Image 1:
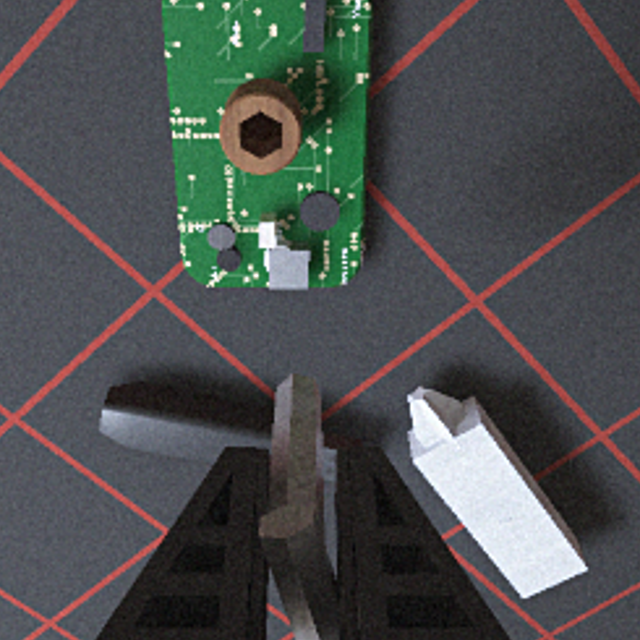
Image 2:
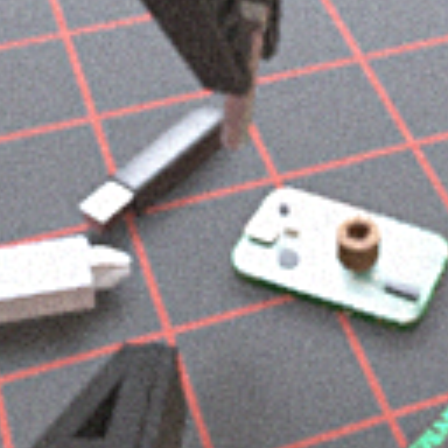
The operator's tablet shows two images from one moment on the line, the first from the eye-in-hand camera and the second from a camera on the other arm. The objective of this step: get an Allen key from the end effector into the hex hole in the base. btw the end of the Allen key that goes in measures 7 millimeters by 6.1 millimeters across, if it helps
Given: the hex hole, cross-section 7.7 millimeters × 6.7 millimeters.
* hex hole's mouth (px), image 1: (260, 135)
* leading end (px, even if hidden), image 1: (298, 392)
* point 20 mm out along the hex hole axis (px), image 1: (254, 179)
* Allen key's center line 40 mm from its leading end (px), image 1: (294, 539)
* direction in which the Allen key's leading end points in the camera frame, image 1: [0.01, -0.40, 0.92]
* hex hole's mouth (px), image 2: (358, 230)
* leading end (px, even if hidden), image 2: (234, 142)
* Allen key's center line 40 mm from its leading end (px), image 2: (248, 20)
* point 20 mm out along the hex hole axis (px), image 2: (360, 177)
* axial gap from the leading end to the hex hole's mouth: 25.8 mm
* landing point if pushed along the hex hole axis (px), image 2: (240, 212)
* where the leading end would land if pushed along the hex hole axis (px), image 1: (299, 312)

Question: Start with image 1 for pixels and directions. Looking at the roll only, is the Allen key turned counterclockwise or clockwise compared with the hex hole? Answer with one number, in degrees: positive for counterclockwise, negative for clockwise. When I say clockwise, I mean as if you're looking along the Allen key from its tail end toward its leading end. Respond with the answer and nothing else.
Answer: 15.6

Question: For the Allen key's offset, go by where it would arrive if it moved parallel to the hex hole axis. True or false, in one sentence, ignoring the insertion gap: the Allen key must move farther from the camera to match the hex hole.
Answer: False, it must not move farther from the camera.

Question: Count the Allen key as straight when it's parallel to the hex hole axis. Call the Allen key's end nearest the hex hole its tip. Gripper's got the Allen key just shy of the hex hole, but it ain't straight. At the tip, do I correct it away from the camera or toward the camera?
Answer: Toward

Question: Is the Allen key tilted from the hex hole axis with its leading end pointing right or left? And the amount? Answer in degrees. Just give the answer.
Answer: right, 0.8°

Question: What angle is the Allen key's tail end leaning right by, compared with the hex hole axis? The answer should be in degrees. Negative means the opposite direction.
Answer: -0.8
